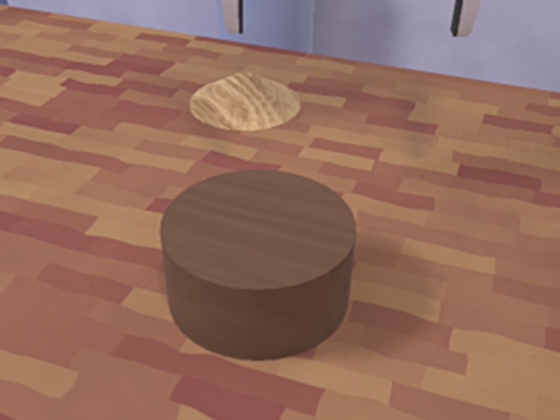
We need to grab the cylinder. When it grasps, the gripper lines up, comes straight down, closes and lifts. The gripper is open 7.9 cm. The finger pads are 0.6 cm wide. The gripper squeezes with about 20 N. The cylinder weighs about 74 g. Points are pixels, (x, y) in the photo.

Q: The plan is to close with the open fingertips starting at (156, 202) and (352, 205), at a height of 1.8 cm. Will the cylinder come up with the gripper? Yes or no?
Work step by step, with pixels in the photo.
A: Way in: clear.
The fingers overlap it by 1.6 cm from their tips.
They meet a corner or a slope.
That's too steep for friction to hold.
Answer: No
